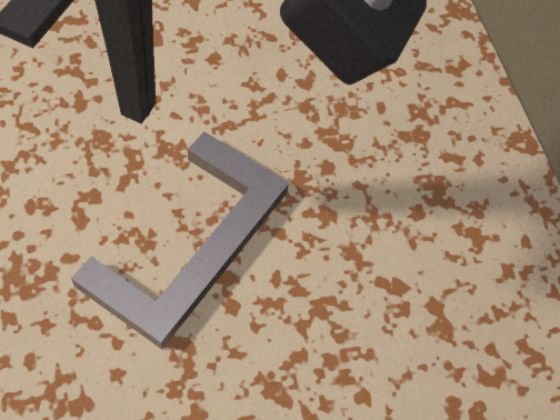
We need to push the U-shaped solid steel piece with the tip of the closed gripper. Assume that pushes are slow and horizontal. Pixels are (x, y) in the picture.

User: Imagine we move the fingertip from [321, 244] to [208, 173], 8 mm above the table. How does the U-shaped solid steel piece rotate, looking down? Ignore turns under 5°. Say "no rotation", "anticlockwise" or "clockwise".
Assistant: anticlockwise
